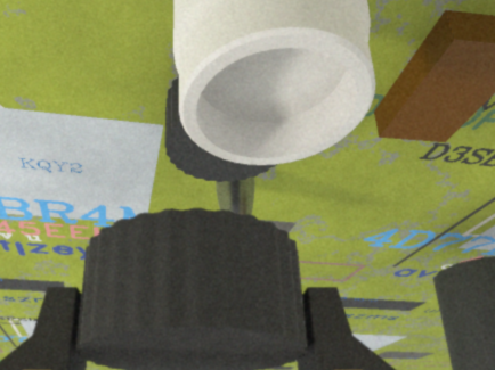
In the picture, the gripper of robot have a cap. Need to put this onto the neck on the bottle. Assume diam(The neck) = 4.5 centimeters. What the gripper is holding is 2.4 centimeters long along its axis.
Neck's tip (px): [274, 111]
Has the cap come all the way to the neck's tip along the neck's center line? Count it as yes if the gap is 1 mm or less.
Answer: No
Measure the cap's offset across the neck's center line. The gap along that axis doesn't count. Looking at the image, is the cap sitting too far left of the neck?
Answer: Yes
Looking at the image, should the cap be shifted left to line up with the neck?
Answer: No
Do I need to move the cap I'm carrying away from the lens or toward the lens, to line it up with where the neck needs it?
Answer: I need to move it toward the lens.
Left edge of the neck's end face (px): [183, 118]
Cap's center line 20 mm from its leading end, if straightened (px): [191, 340]
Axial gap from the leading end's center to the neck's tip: 30.9 mm
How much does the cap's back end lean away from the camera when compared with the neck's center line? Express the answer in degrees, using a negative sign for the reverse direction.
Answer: 0
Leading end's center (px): [191, 259]
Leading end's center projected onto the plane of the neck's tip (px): [191, 153]
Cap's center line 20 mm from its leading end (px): [191, 340]
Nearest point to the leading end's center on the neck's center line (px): [285, 228]
